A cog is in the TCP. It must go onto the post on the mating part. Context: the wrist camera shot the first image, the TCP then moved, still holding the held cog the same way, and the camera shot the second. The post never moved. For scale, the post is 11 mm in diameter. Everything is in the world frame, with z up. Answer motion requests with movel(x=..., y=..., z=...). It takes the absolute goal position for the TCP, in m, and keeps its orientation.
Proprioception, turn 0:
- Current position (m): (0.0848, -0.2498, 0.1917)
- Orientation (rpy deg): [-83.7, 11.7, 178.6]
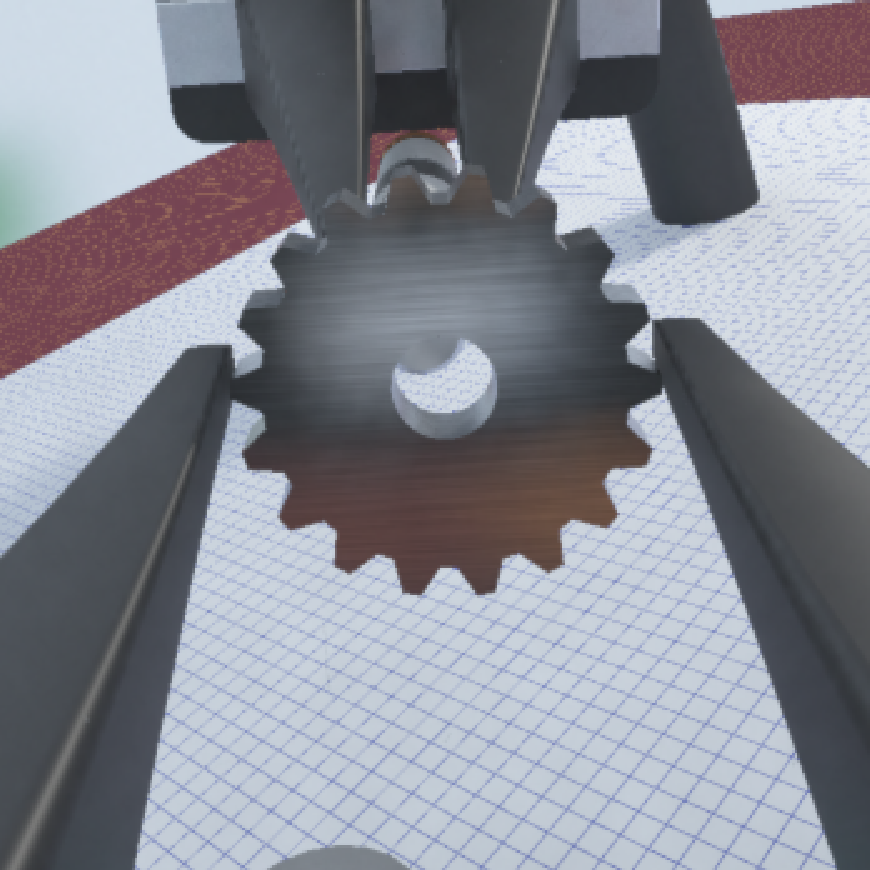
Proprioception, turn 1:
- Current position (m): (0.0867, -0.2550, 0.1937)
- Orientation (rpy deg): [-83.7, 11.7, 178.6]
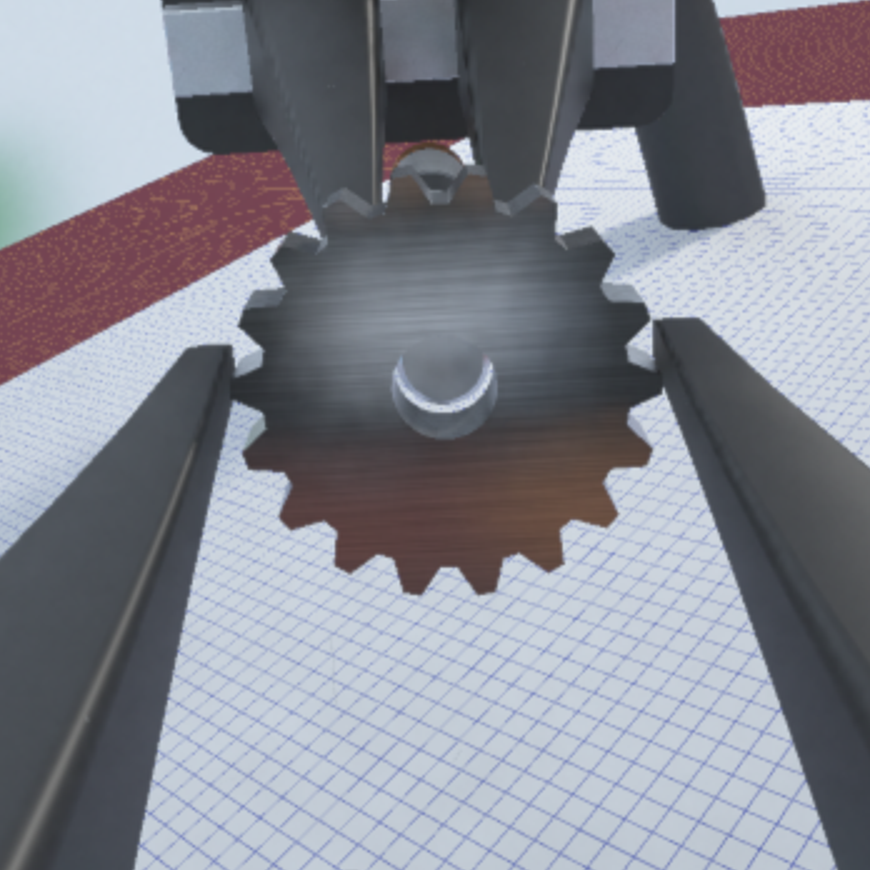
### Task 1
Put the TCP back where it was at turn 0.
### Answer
movel(x=0.0848, y=-0.2498, z=0.1917)
